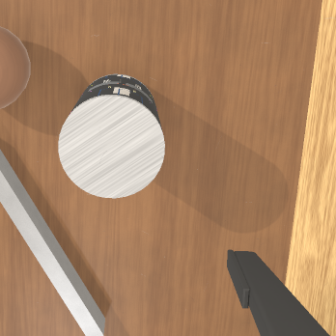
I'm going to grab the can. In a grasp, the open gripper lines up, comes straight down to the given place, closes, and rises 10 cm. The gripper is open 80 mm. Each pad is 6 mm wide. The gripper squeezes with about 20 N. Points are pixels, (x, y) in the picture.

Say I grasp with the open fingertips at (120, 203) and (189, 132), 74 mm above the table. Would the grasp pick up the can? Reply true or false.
false
